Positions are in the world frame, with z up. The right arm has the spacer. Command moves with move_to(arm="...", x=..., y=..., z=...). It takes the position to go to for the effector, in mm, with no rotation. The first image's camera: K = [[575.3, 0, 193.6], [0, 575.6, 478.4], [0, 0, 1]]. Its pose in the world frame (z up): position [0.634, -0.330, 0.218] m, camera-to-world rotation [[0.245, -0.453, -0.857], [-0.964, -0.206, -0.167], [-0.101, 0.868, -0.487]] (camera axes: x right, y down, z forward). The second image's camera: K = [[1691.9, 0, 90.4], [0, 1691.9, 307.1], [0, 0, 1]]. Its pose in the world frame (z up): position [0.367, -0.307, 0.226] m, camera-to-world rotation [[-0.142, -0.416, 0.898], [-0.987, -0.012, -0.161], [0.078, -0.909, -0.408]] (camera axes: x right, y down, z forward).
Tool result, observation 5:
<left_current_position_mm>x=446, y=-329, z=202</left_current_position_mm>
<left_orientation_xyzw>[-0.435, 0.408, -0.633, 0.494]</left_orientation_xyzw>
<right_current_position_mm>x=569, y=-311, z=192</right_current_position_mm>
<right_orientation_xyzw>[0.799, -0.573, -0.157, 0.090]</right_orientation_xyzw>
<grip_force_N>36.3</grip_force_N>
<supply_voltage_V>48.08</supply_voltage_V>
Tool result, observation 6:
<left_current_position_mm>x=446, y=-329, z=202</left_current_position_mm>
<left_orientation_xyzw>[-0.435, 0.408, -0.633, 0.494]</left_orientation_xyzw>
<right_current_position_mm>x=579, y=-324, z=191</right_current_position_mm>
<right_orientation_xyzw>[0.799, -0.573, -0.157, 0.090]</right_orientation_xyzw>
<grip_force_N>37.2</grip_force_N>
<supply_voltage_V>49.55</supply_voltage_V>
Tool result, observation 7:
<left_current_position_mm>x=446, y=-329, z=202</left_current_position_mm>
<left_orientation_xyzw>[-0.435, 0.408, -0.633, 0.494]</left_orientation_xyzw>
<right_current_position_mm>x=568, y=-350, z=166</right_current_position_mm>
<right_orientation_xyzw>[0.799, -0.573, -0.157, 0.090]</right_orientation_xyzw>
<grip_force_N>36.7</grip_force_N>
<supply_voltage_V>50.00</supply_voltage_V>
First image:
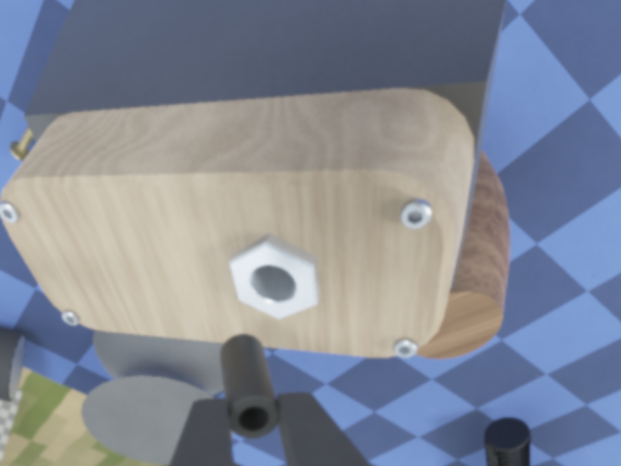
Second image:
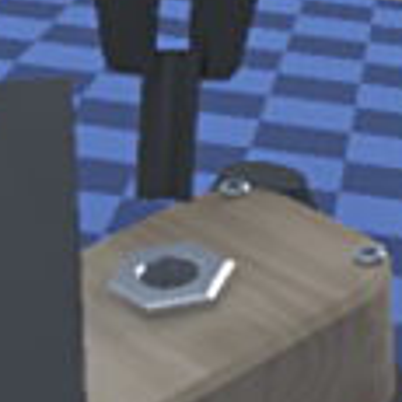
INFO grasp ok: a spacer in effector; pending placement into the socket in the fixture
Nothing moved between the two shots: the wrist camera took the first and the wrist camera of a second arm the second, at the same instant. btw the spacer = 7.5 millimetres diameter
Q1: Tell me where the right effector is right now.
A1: x=568, y=-350, z=166
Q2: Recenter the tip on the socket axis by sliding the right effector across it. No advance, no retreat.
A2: move_to(arm="right", x=572, y=-350, z=167)
